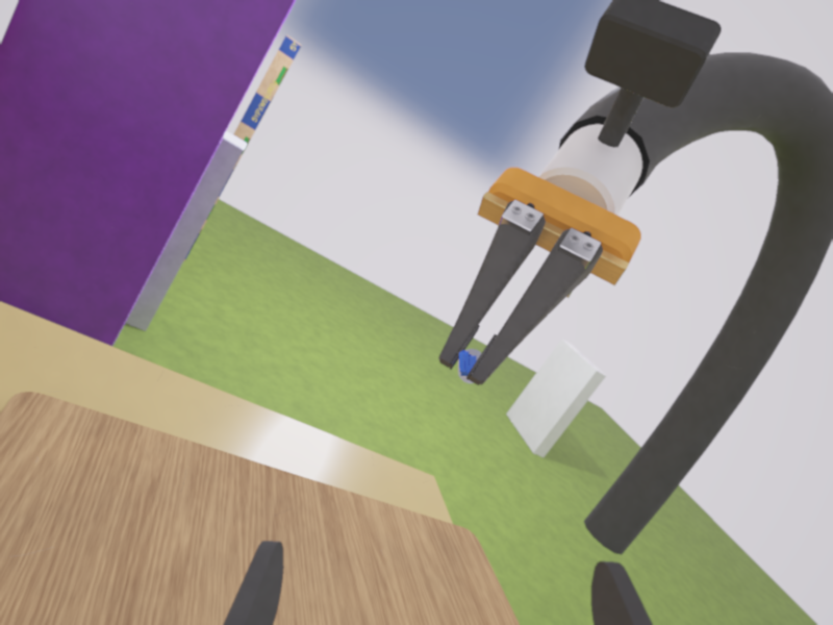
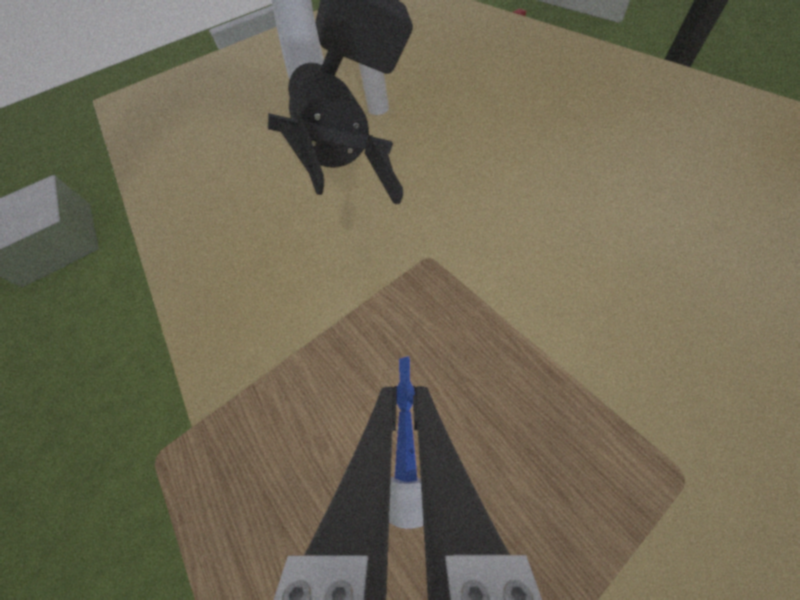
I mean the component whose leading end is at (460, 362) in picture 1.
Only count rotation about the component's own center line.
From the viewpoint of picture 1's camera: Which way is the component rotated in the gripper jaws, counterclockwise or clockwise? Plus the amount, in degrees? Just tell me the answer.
Counterclockwise, 32°

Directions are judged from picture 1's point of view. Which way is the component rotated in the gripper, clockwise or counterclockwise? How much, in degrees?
Counterclockwise, 32°

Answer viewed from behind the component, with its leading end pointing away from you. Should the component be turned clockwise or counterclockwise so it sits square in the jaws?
Counterclockwise
